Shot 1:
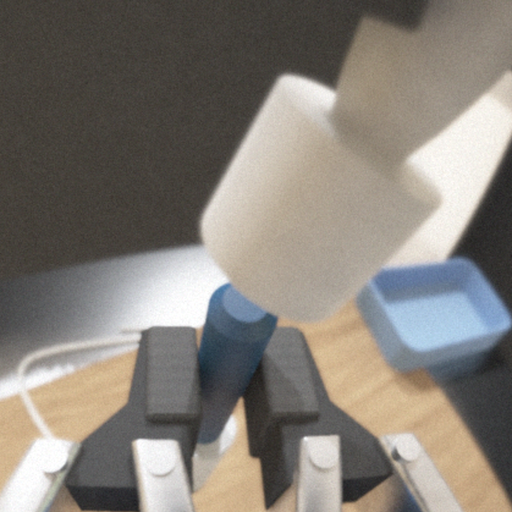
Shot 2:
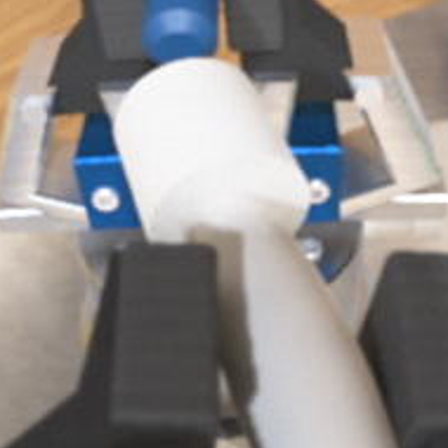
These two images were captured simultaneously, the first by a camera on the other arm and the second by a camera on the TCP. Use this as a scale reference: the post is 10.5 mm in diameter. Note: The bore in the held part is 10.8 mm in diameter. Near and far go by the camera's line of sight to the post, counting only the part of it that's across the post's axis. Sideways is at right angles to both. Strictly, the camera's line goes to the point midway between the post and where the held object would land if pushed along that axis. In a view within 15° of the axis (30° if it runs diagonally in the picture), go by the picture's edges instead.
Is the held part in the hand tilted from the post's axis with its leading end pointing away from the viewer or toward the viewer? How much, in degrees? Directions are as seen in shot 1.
11° toward

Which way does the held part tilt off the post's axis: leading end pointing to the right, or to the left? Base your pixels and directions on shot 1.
Left

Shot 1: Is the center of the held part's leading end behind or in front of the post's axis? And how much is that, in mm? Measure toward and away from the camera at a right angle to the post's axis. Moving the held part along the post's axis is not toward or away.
1.0 mm in front

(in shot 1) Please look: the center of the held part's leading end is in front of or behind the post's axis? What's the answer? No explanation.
In front

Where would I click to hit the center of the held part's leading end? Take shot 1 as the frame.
(275, 256)

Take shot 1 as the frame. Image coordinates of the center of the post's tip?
(246, 301)

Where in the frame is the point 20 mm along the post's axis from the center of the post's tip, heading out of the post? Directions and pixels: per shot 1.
(279, 189)

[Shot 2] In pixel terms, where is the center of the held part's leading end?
(186, 118)

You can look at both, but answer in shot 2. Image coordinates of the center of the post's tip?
(179, 49)

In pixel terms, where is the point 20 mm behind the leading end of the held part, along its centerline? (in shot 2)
(237, 233)

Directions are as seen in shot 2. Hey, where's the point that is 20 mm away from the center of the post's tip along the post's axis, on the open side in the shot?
(172, 162)

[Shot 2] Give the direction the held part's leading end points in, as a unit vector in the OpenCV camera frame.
[-0.23, -0.78, 0.59]

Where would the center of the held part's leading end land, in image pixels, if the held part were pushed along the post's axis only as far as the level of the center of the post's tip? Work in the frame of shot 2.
(189, 58)

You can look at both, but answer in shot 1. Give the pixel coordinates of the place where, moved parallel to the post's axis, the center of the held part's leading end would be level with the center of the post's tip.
(255, 311)
